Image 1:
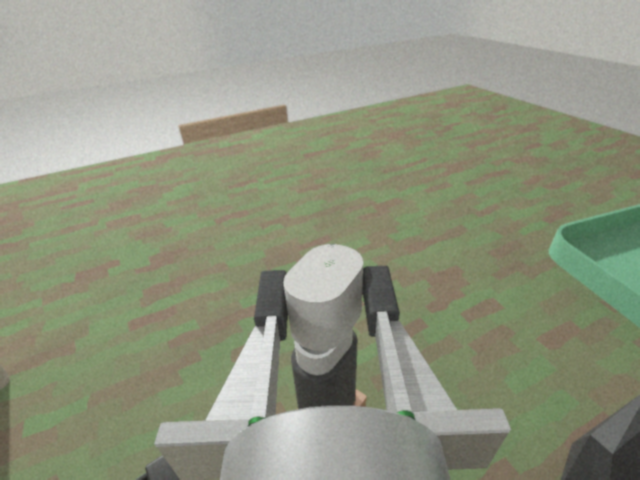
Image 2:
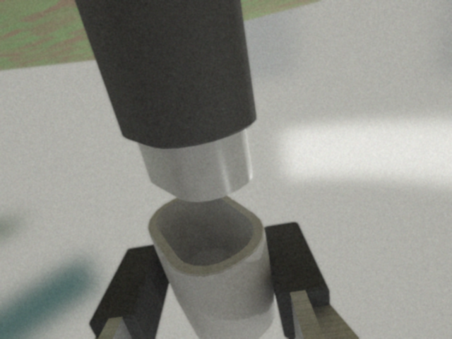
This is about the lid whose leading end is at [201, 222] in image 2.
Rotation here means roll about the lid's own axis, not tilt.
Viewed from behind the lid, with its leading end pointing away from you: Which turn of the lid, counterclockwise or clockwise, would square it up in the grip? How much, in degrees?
32° counterclockwise
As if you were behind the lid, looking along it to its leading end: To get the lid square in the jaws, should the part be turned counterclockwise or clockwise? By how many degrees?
32° counterclockwise
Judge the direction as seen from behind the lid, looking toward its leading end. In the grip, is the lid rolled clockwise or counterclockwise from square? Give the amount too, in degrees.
32° clockwise
